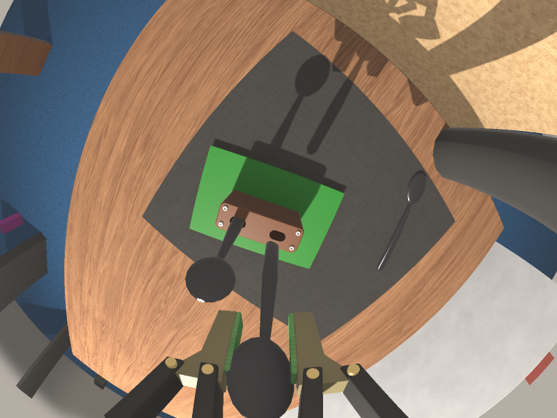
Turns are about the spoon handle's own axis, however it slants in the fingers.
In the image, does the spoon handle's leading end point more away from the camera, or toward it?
Away
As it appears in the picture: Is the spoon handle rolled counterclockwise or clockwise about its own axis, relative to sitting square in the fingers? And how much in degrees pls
23° clockwise
